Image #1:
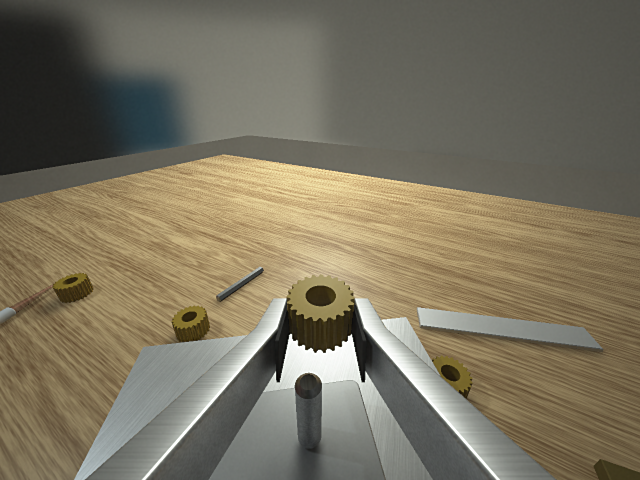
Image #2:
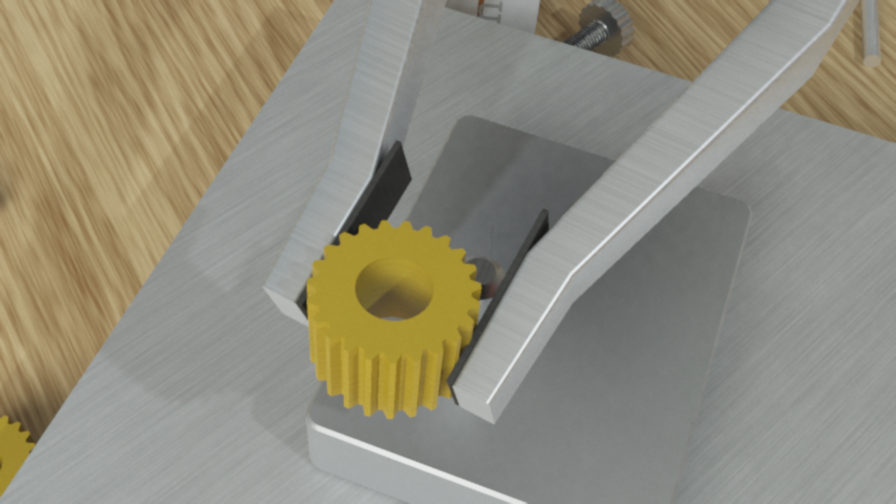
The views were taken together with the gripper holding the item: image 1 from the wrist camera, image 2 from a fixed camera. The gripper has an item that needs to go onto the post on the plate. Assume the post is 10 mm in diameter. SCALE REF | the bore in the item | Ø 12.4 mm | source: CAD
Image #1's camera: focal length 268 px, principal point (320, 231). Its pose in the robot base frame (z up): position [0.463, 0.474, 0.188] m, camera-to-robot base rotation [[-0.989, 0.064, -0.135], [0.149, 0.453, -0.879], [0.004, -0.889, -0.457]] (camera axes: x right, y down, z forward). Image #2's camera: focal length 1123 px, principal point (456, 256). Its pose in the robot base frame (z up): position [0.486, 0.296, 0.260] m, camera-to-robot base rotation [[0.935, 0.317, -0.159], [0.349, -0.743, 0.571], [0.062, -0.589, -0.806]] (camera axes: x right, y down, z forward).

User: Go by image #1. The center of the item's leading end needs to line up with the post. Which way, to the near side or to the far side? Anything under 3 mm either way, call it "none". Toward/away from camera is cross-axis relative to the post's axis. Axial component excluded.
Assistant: near side
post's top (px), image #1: (308, 381)
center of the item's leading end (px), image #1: (320, 325)
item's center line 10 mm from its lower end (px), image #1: (320, 308)
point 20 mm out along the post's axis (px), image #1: (307, 343)
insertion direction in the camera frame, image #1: [0.00, 0.89, 0.46]
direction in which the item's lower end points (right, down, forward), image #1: [0.00, 0.88, 0.48]
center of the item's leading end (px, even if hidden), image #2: (391, 347)
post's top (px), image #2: (479, 271)
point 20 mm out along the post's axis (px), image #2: (488, 202)
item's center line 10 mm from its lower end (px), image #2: (393, 314)
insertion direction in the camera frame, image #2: [-0.06, 0.59, 0.81]
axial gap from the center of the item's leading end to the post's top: 3.0 mm
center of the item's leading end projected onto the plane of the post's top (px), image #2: (391, 356)
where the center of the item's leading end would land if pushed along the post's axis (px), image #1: (320, 330)
